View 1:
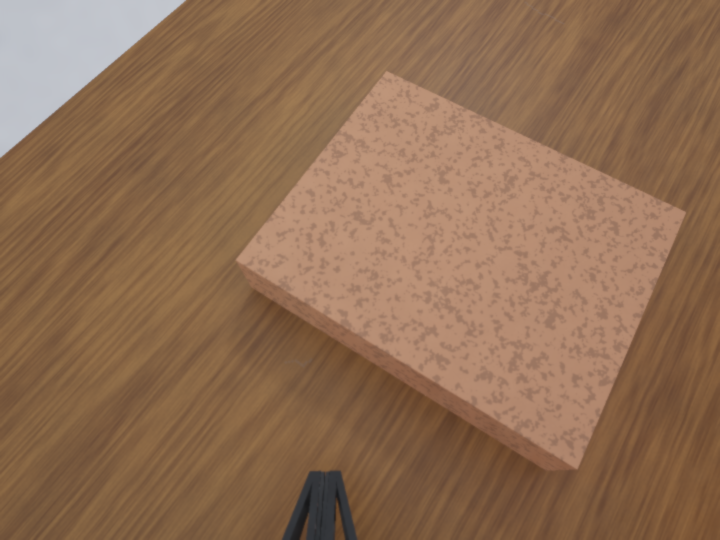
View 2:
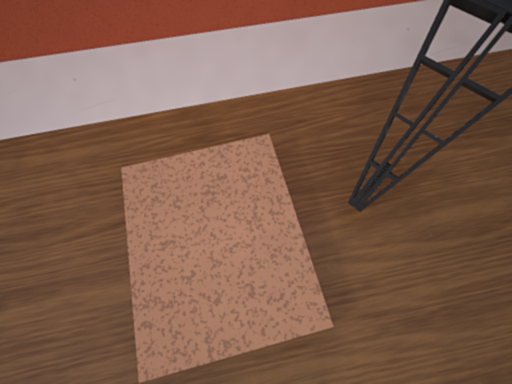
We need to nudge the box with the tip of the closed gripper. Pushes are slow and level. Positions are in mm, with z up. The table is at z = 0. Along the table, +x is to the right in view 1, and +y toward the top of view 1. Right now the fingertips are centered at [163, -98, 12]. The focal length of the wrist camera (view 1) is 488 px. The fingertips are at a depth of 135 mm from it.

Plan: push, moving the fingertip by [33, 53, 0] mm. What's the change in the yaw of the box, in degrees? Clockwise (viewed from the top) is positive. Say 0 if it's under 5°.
0

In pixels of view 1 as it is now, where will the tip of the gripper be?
[432, 296]
